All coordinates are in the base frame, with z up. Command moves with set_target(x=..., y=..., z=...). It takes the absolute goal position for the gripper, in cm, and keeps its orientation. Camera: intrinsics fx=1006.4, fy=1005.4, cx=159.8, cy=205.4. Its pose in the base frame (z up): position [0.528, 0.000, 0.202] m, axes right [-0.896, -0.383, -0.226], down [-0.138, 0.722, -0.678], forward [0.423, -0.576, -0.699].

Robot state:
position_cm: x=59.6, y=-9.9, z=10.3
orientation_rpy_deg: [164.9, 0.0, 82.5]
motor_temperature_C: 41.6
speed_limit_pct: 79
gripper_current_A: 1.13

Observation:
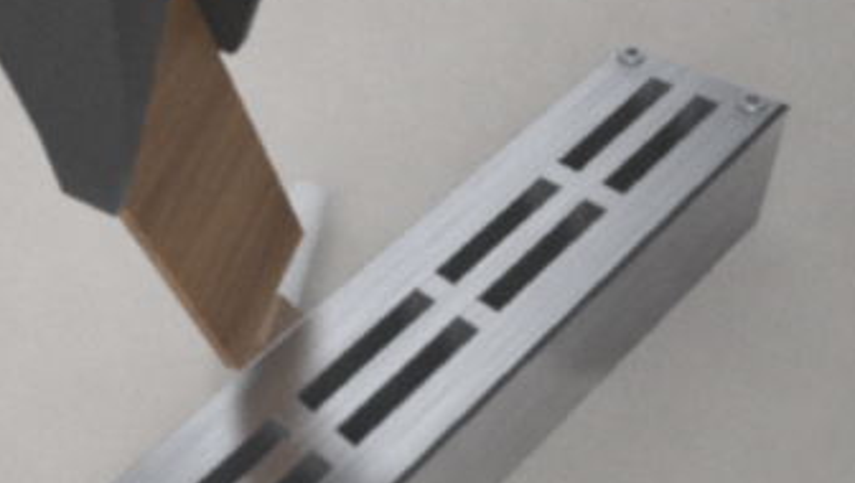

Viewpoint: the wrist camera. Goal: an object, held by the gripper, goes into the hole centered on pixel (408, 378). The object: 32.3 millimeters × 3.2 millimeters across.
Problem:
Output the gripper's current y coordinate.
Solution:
-9.9
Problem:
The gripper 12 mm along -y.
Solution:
set_target(x=59.6, y=-11.1, z=10.3)
